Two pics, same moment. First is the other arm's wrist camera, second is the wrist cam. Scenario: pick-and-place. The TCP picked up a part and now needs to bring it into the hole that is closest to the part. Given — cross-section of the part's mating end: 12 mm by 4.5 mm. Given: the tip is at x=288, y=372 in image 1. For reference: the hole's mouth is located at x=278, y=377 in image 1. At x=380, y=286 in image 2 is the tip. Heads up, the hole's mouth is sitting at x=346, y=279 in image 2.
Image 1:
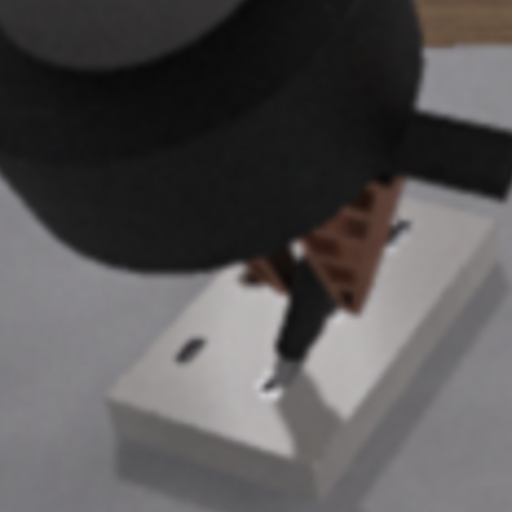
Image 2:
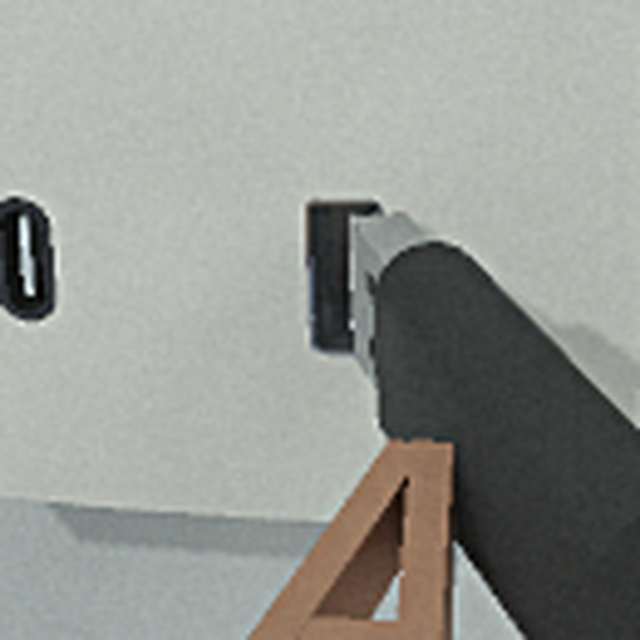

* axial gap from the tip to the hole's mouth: 2 mm
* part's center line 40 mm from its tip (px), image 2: x=578, y=533
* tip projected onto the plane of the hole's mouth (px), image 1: x=289, y=379
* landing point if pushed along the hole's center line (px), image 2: x=383, y=273

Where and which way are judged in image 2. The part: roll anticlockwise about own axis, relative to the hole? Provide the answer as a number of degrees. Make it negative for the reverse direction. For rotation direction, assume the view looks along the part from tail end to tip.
0

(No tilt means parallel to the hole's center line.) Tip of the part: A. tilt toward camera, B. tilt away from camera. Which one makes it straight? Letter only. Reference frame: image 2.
A

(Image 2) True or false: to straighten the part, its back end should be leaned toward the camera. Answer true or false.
false

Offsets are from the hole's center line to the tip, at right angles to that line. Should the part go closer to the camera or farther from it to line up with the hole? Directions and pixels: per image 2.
Farther

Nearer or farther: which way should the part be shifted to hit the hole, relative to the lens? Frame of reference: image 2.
Farther
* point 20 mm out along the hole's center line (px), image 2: x=313, y=395
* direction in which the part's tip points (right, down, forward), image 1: [-0.29, 0.55, 0.78]
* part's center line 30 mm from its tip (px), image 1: x=315, y=289

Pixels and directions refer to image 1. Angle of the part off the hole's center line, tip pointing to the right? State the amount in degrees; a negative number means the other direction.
-18
